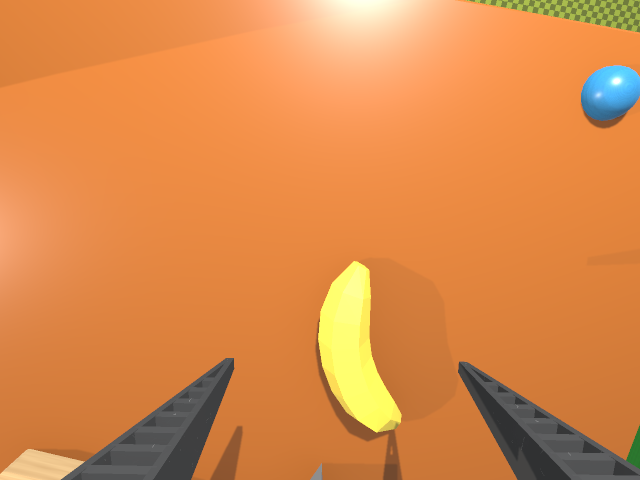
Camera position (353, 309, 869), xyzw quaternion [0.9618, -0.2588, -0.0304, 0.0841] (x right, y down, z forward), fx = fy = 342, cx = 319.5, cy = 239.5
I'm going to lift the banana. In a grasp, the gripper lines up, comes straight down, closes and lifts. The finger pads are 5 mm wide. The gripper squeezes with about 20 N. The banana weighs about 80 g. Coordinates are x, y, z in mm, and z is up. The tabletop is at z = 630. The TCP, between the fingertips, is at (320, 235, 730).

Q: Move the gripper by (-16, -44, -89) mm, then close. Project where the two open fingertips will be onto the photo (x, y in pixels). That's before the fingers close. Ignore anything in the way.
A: (280, 356) and (417, 358)

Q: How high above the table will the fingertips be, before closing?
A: 11 mm

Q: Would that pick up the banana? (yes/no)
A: yes

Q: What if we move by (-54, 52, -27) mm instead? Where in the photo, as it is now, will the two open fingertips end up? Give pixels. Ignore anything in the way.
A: (104, 302) and (296, 305)
